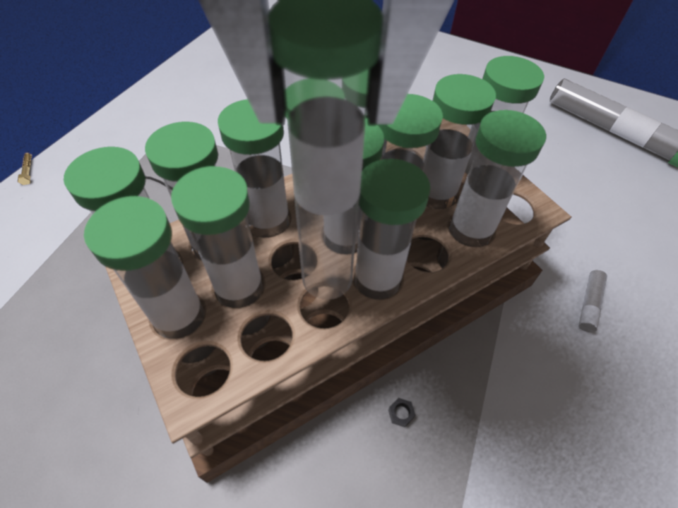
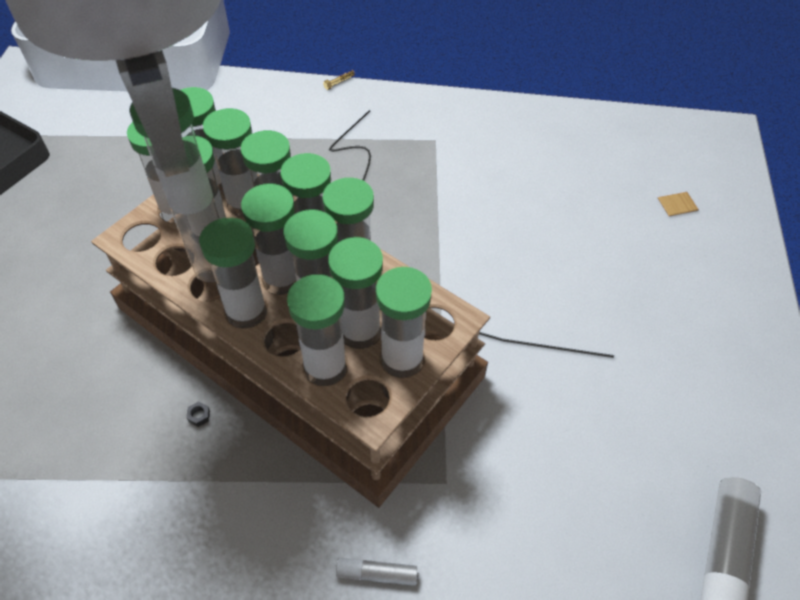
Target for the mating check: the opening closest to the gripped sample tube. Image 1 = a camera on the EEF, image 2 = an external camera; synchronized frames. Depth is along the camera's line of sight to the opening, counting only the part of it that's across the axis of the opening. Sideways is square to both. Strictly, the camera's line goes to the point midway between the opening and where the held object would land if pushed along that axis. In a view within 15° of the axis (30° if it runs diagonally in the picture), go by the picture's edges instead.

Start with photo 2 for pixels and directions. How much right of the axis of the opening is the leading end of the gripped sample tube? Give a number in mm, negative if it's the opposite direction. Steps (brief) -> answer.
Bottom at (213, 267), opening at (209, 284)
Gap along the axis ≈ 15.0 mm
Pushed straight in, it lands at (218, 283)
Its miss has a component of 9.1 px right
Scale that way ≈ 1.74 px/mm
Offset = 9.1 / 1.74 = 5.2 mm
Answer: 5.2
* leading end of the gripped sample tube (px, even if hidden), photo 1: (327, 278)
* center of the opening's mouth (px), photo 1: (324, 305)
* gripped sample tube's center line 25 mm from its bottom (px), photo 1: (327, 246)
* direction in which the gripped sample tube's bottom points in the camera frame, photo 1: [-0.02, 0.56, 0.83]
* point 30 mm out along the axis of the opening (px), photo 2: (198, 252)
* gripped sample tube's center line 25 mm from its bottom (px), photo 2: (204, 239)
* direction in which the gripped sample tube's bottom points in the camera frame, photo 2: [0.00, 0.58, 0.82]
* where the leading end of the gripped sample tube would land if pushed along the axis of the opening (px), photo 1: (327, 295)
